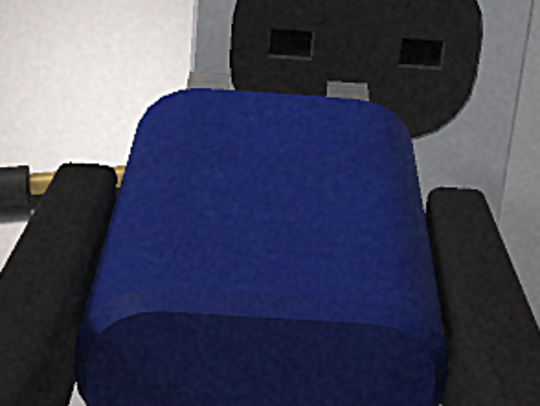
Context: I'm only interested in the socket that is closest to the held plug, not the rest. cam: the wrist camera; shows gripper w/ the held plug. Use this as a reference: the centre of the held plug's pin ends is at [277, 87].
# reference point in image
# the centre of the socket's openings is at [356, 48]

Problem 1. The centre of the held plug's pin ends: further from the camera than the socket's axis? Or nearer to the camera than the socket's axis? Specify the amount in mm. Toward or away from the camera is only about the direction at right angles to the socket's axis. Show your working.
Tip at [277, 87], socket at [356, 48]
Gap along the axis ≈ 8.3 mm
Pushed straight in, it lands at [279, 65]
Its miss has a component of 13.6 px further from the camera
Scale that way ≈ 5.47 px/mm
Offset = 13.6 / 5.47 = 2.5 mm
So: further, 2.5 mm

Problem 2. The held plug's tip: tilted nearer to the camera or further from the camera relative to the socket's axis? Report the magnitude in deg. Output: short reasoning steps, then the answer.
If it were straight, the held plug would be seen about 26° from end-on
It's seen about 30° from end-on
Its back end leans 30 - 26 = 4° further from the camera, so its tip points nearer to the camera
So: nearer, 4°

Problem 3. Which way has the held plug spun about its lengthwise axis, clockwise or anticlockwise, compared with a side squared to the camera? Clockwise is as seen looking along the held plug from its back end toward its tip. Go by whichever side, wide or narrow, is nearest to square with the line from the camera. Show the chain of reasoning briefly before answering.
Across its tip, its midline runs from [189, 80] to [365, 93]
Square to the camera, that would run from [189, 82] to [365, 91]
So it's rolled about 2° clockwise
So: clockwise
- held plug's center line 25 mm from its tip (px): [272, 178]
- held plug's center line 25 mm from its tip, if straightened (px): [273, 168]
